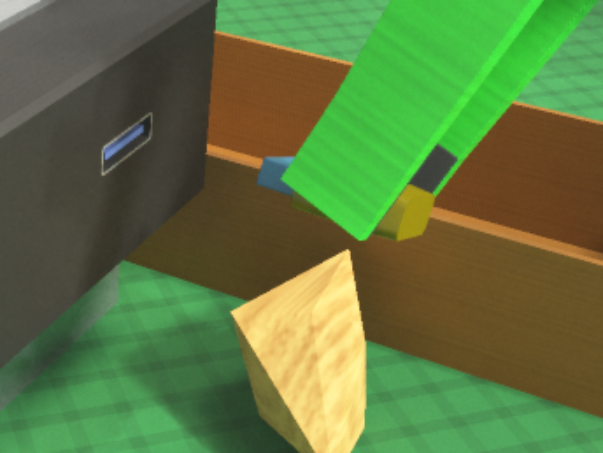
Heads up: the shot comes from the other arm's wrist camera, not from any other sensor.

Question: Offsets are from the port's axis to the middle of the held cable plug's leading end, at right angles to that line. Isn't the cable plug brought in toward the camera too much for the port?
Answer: Yes
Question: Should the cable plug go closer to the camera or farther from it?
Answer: Farther
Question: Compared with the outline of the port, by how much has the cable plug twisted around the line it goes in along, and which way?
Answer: Clockwise, 25°.
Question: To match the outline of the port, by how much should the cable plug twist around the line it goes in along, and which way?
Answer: Anticlockwise, 25°.
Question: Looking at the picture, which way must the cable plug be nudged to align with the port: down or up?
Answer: Down
